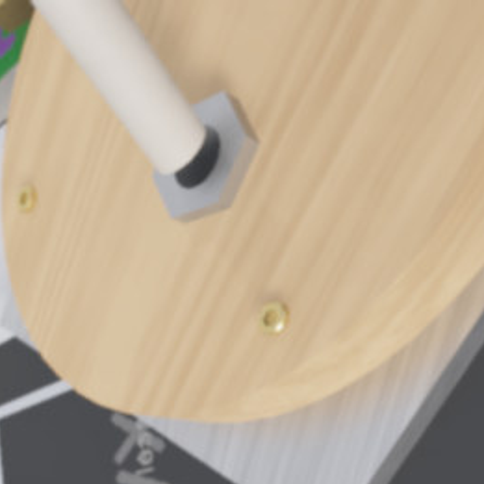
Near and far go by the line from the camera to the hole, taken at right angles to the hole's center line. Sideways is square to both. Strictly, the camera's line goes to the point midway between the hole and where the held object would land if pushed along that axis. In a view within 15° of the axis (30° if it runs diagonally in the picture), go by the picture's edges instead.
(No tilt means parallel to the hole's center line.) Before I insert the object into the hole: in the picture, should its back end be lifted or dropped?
Dropped
